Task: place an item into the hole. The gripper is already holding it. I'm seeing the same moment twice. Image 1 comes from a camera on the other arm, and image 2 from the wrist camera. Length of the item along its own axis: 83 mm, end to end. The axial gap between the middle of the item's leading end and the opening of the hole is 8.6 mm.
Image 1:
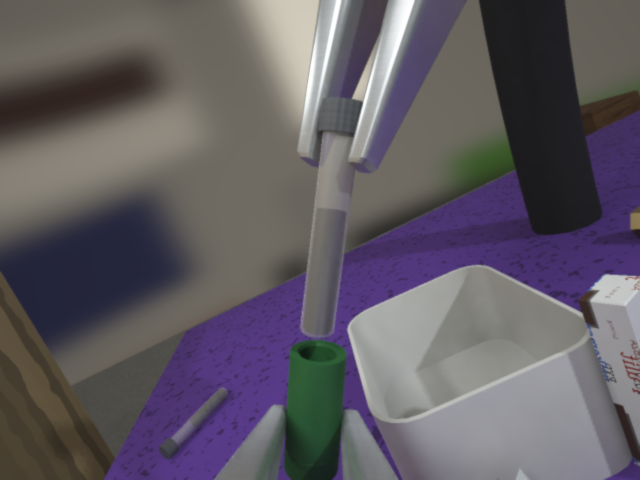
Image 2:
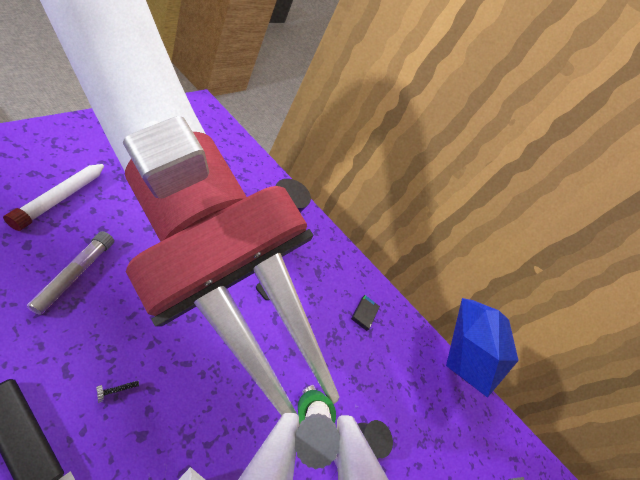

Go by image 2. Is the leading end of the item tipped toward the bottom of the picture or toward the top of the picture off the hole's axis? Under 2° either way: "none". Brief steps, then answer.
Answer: Leading end at x=318, y=413
50 mm back along its center line: x=317, y=427
If it were straight, that would be at x=326, y=427
The difference has a component of 0.0 px toward the bottom of the picture
At about 2.66 px/mm, that's 0.0 / 2.66 = 0.0 mm
Its tail end leans asin(0.0 / 50) = 0° that way
=> none

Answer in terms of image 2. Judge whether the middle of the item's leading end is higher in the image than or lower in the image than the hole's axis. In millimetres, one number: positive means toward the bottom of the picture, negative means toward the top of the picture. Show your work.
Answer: Leading end at x=318, y=413, hole at x=317, y=415
Gap along the axis ≈ 8.6 mm
Pushed straight in, it lands at x=317, y=411
Its miss has a component of 3.7 px toward the top of the picture
Scale that way ≈ 1.95 px/mm
Offset = 3.7 / 1.95 = 1.9 mm
=> -1.9
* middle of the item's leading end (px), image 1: x=316, y=331
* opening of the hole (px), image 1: x=318, y=351
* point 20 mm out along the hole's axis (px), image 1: x=321, y=300
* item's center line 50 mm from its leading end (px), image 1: x=333, y=198
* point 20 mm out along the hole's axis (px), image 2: x=319, y=419
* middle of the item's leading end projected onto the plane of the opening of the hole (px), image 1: x=315, y=353
